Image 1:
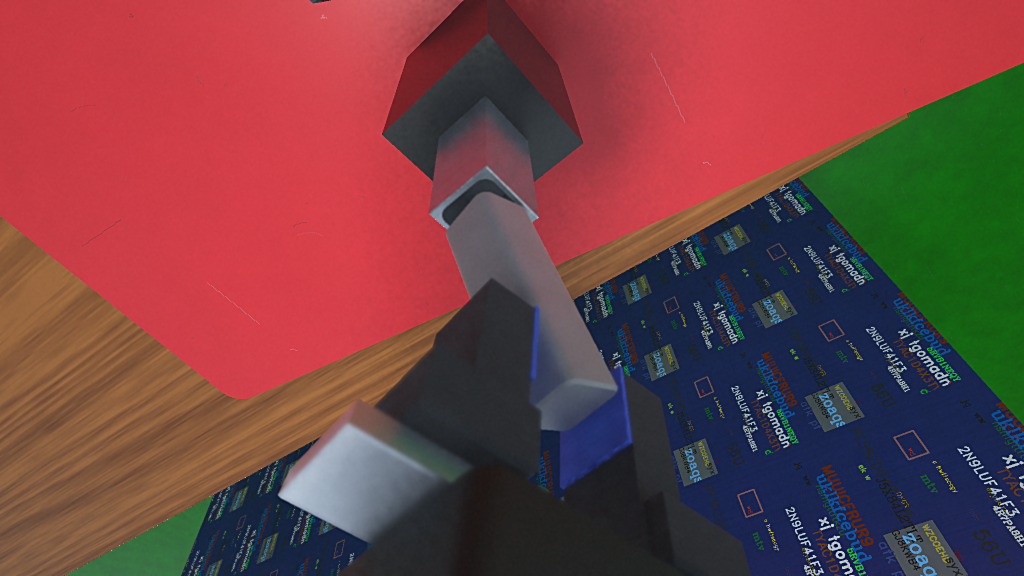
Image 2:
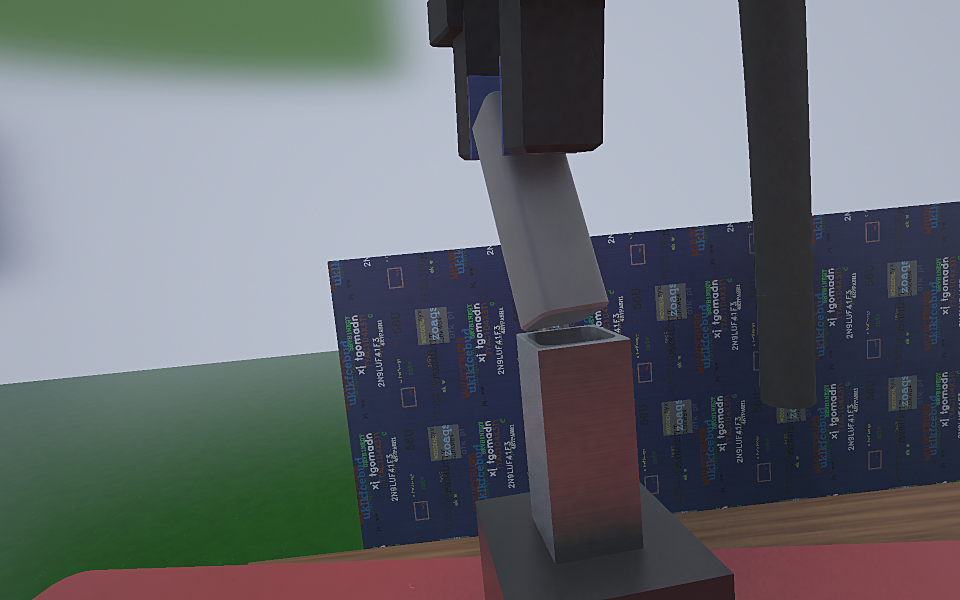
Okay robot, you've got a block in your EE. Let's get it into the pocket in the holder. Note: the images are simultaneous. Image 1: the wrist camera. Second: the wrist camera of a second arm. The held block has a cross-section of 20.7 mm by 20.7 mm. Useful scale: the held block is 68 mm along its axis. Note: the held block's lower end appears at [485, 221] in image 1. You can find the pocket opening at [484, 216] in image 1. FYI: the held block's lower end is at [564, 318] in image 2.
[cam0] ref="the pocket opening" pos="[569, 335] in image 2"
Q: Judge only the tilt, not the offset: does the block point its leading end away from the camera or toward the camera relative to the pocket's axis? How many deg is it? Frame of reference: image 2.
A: toward, 19 degrees
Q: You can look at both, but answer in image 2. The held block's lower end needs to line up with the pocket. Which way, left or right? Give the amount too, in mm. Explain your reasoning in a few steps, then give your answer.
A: Leading end at [564, 318], pocket at [569, 335]
Gap along the axis ≈ 5.0 mm
Pushed straight in, it lands at [565, 336]
Its miss has a component of 3.5 px left
Scale that way ≈ 3.59 px/mm
Offset = 3.5 / 3.59 = 1.0 mm
Final answer: right, 1.0 mm
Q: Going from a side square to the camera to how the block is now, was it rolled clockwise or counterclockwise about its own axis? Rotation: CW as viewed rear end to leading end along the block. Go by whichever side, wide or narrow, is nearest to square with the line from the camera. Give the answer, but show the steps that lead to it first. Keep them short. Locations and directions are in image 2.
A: Across its leading end, its midline runs from [533, 324] to [593, 313]
Square to the camera, that would run from [531, 327] to [597, 310]
So it's rolled about 27° counterclockwise
Final answer: counterclockwise
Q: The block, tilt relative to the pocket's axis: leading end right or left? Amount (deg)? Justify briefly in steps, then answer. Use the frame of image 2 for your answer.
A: Leading end at [564, 318]
50 mm back along its center line: [522, 160]
If it were straight, that would be at [550, 136]
The difference has a component of 31.6 px left
At about 3.52 px/mm, that's 31.6 / 3.52 = 9.0 mm
Its rear end leans asin(9.0 / 50) = 10° that way, so its leading end points right
Final answer: right, 10 degrees
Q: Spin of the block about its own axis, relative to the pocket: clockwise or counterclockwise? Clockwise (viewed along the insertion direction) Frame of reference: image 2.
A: counterclockwise
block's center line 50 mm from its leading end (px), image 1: [543, 350]
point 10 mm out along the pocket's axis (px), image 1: [484, 233]
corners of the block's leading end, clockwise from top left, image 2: [522, 331], [546, 315], [610, 304], [579, 322]
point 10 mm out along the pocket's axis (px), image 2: [566, 300]
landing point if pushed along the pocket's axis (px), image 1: [485, 212]
